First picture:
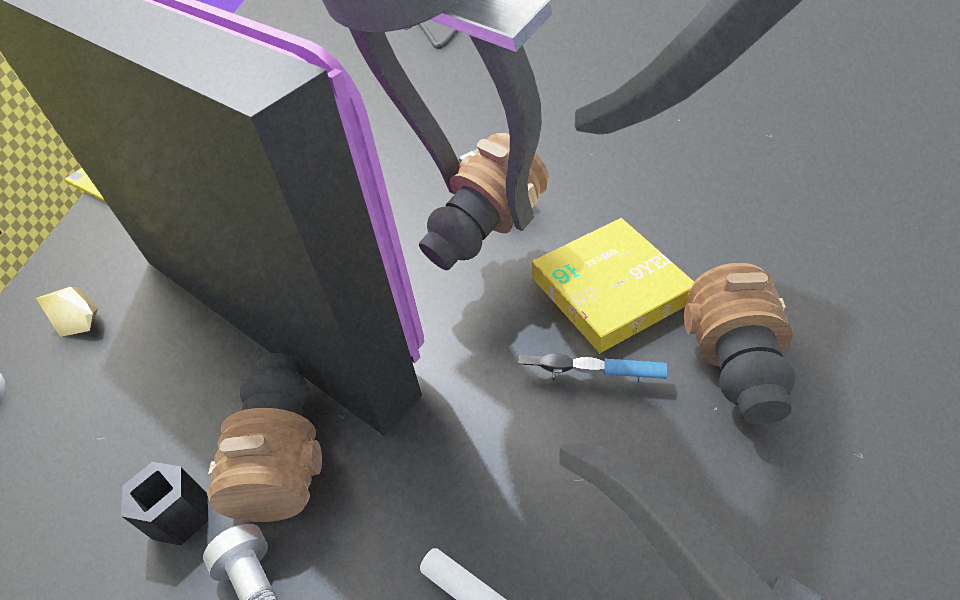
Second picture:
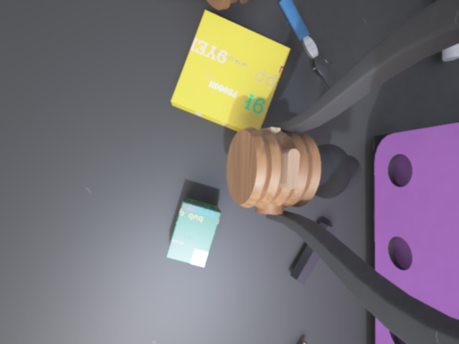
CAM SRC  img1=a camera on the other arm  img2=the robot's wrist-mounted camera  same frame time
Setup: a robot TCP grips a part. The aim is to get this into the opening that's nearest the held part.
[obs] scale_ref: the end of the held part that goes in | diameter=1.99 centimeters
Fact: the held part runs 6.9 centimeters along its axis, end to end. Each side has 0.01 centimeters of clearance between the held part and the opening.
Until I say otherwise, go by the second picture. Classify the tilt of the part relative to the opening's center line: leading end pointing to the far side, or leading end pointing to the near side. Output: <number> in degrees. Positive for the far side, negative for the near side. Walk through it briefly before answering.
If it were straight, the part would be seen about 59° from end-on
It's seen about 45° from end-on
Its tail end leans 59 - 45 = 14° to the near side, so its leading end points to the far side
=> 14
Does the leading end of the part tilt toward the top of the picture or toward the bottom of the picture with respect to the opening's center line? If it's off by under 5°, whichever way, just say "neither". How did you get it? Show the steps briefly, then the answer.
Leading end at (348, 172)
50 mm back along its center line: (273, 168)
If it were straight, that would be at (264, 175)
The difference has a component of 5.7 px toward the top of the picture
At about 1.87 px/mm, that's 5.7 / 1.87 = 3.0 mm
Its tail end leans asin(3.0 / 50) = 3° that way, so its leading end points toward the bottom of the picture
=> neither
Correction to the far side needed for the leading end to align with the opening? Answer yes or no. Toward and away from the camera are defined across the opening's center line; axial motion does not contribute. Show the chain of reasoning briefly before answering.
The second picture: leading end at (348, 172), opening at (399, 170)
The first picture: leading end at (433, 257), opening at (385, 306)
Let g be the gap along the axis, d the offset away from the second picture's camera, and s the offset downward in the second picture
s ≈ 0.0 mm
In the second picture it looks 25.4 mm out along the axis: 0.78 g + 0.63 d = 25.4
In the first picture it looks 33.2 mm out along the axis: 0.93 g - 0.3 d - 0.21 s = 33.2
Solving: g = 34.8 mm, d = -2.8 mm
=> Yes
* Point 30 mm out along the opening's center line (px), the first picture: (427, 267)
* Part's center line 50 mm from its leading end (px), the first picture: (497, 185)
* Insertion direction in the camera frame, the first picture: [-0.62, 0.63, -0.47]
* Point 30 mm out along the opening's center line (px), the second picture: (353, 172)
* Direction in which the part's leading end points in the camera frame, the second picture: [0.93, 0.03, 0.37]
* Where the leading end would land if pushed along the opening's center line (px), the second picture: (402, 170)
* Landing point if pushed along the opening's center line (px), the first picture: (384, 302)
